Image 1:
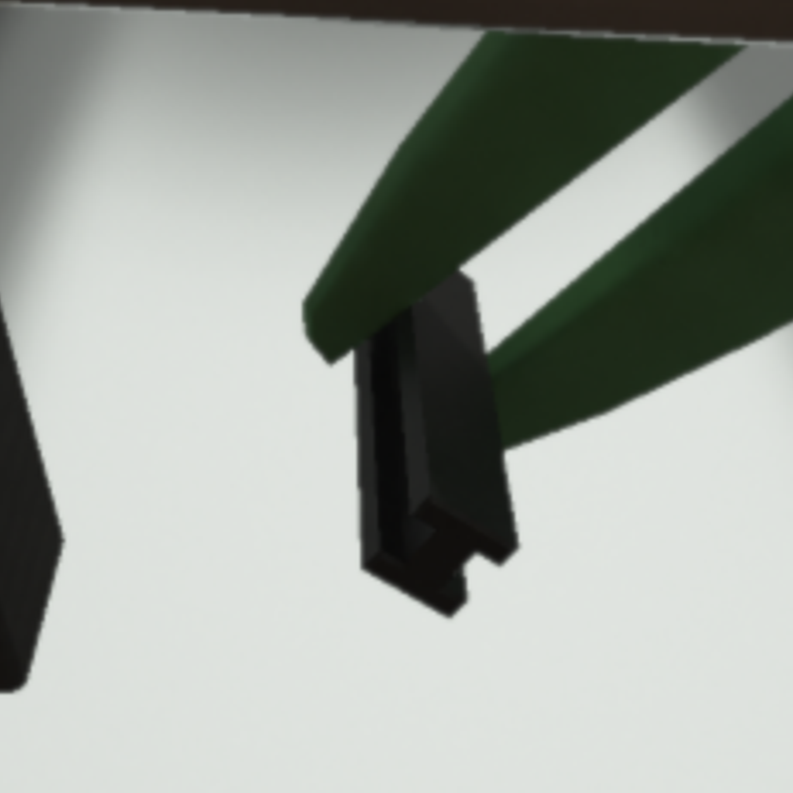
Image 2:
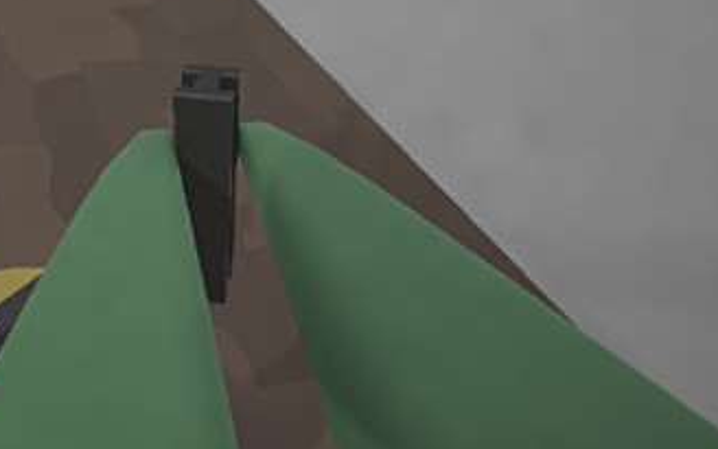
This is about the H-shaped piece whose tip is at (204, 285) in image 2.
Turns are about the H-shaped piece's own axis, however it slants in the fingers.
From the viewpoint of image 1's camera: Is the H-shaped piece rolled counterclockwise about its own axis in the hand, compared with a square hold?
yes

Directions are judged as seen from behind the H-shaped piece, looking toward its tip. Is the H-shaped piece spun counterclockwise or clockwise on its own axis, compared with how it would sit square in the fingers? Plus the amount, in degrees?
clockwise, 17 degrees

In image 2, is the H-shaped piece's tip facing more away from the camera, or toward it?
away

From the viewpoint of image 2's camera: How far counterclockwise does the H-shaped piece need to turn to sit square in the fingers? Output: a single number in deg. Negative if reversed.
17
